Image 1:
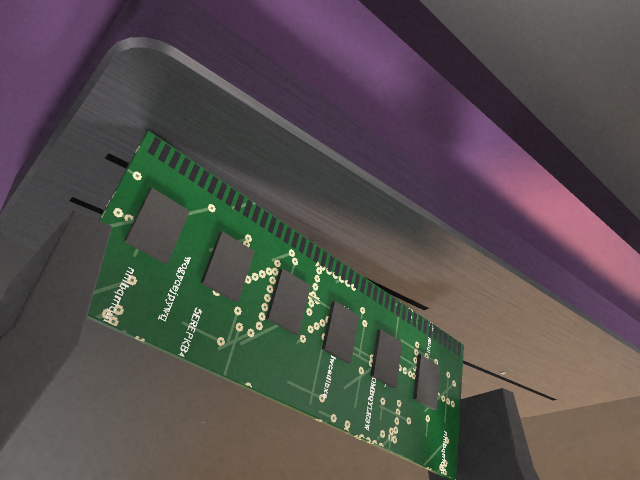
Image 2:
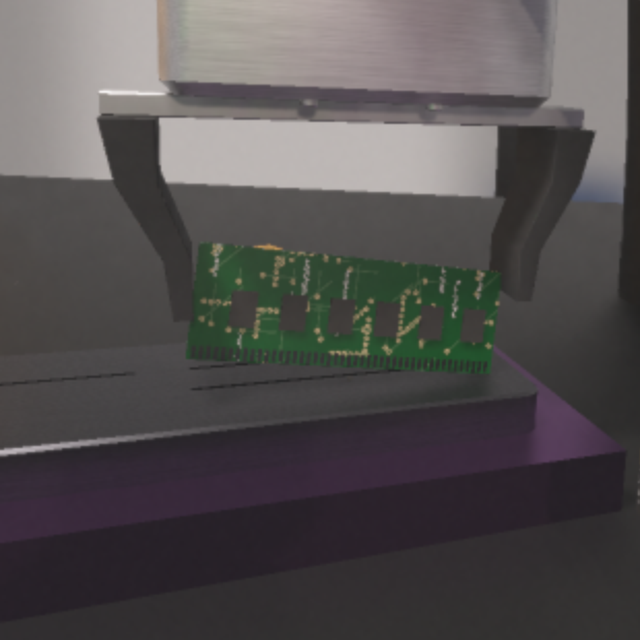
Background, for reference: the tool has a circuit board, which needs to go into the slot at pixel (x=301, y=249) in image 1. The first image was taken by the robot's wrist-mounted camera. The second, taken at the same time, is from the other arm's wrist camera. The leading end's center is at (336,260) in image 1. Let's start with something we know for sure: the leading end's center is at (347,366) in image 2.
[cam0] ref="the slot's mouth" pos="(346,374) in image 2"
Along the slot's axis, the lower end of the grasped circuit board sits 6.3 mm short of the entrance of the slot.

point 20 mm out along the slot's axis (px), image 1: (297,330)
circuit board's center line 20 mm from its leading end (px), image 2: (355,300)
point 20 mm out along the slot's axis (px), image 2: (347,313)
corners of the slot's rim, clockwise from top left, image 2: (197,387), (476,361), (478,363), (197,390)
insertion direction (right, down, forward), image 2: [-0.04, 0.99, 0.17]
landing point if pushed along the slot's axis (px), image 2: (347,386)
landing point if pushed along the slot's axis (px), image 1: (336,235)
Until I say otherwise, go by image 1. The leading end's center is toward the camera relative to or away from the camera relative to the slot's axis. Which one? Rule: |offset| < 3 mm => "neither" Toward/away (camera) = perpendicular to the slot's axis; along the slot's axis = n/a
toward
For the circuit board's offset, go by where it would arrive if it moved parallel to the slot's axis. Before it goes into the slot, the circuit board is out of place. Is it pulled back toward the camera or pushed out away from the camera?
Pulled back
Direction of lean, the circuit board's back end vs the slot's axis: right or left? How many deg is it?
left, 11°
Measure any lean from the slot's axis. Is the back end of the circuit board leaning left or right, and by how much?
Left, 11°
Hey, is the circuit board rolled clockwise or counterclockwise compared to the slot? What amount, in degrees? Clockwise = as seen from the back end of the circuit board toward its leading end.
clockwise, 1°
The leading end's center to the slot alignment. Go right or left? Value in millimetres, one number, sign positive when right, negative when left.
-7.9
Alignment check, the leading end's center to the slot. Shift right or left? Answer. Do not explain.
left
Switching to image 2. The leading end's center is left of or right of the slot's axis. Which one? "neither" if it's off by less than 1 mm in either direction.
neither
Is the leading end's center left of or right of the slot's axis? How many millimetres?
right, 0.2 mm
